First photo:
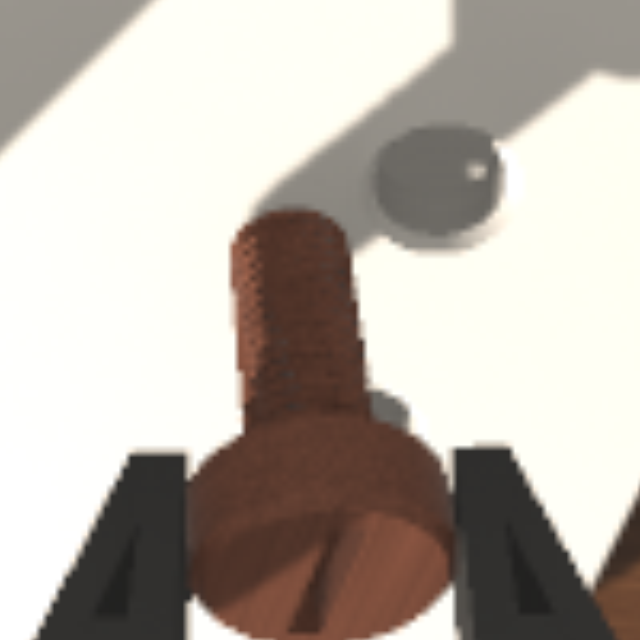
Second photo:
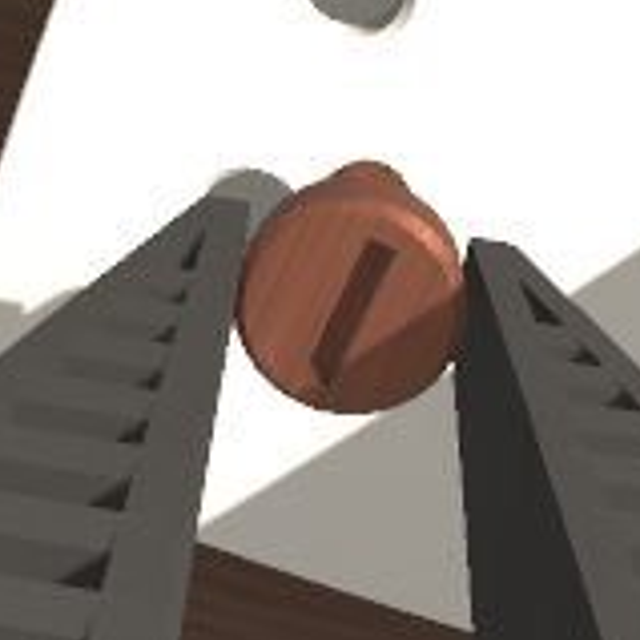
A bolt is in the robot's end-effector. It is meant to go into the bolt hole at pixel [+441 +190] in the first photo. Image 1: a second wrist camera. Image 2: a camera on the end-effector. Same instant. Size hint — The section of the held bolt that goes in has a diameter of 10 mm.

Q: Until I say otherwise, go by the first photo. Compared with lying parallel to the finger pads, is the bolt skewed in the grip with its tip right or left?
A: left
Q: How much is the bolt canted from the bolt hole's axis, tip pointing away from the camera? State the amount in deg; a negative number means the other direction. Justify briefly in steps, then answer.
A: Tip at (289, 247)
30 mm back along its center line: (321, 541)
If it were straight, that would be at (287, 508)
The difference has a component of 38.0 px farther from the camera
At about 9.74 px/mm, that's 38.0 / 9.74 = 3.9 mm
Its back end leans asin(3.9 / 30) = 7° that way, so its tip points closer to the camera
Answer: -7
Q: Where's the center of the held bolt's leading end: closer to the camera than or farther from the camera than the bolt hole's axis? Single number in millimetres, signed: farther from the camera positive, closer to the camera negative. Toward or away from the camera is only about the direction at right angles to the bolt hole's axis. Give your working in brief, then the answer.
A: The first photo: tip at (289, 247), bolt hole at (441, 190)
The second photo: tip at (366, 202), bolt hole at (246, 223)
Let g be the gap along the axis, d the offset away from the first photo's camera, and s the offset to the right in the first photo
s ≈ -12.6 mm
In the first photo it looks 3.3 mm out along the axis: 0.59 g + 0.8 d + 0.06 s = 3.3
In the second photo it looks -4.6 mm out along the axis: 0.42 g - 0.9 d + 0.08 s = -4.6
Solving: g = 0.9 mm, d = 4.4 mm
Answer: 4.4
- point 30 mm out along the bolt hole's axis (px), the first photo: (469, 446)
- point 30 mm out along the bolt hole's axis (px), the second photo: (218, 366)
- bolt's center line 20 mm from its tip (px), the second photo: (357, 260)
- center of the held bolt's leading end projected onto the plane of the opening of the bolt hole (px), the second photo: (366, 199)
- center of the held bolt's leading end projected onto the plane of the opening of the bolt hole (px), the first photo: (289, 241)
